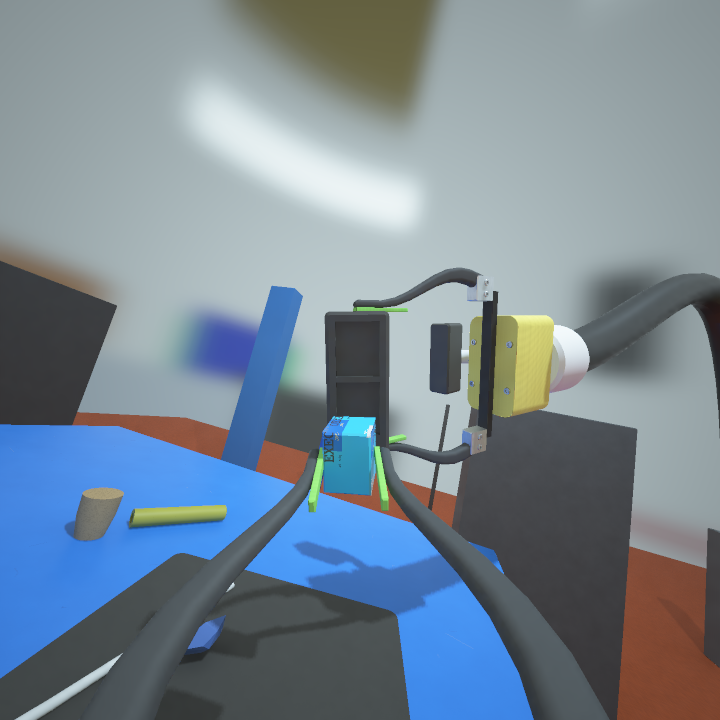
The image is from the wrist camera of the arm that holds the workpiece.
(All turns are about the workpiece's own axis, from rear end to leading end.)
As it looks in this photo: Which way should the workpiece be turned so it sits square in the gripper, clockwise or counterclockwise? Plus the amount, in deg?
0°
